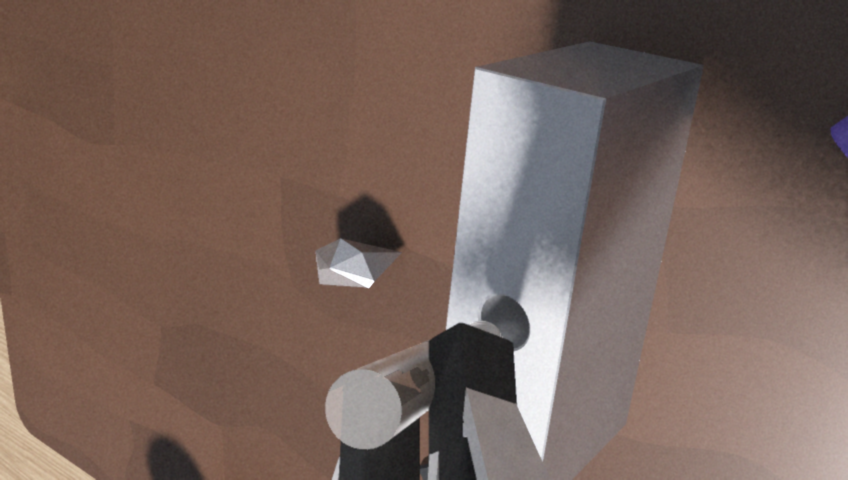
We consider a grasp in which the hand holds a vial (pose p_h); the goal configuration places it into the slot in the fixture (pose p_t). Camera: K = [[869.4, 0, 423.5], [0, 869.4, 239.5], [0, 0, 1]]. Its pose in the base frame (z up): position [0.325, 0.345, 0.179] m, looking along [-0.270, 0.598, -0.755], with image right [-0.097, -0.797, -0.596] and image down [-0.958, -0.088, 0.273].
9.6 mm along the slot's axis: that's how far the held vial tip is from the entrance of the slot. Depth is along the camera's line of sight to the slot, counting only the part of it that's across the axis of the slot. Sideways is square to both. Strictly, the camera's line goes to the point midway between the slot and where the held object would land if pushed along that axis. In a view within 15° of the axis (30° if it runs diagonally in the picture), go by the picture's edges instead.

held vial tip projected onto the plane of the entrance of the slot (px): [509, 324]
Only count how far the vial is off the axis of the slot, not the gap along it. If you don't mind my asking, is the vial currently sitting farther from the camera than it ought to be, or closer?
closer
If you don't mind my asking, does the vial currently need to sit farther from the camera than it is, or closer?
farther
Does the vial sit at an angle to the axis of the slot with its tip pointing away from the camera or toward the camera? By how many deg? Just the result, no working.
away, 30°
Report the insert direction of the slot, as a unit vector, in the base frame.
[0.00, 0.00, -1.00]
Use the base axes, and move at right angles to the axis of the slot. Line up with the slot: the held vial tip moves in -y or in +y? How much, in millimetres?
+y, 1.3 mm
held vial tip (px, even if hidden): [482, 341]
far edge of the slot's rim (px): [485, 334]
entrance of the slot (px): [503, 322]
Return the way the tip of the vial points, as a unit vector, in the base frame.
[-0.31, 0.40, -0.86]
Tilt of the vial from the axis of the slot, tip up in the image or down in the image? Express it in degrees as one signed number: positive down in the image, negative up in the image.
+1
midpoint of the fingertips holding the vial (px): [424, 365]
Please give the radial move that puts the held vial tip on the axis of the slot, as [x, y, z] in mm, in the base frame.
[0.1, 1.3, 0.0]
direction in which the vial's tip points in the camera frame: [0.22, 0.02, 0.97]
